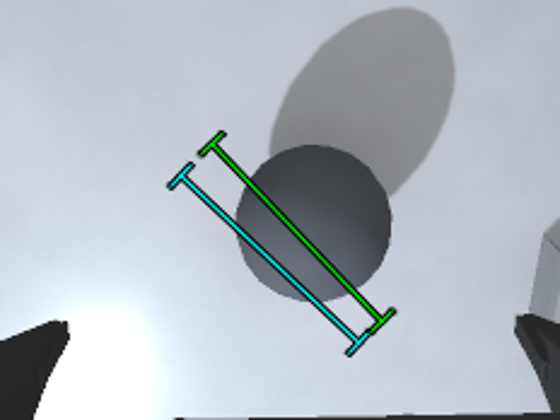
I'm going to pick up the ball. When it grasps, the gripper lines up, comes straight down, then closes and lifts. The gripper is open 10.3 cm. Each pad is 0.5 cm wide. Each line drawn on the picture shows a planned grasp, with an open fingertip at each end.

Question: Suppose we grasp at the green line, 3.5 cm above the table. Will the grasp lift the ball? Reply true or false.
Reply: true
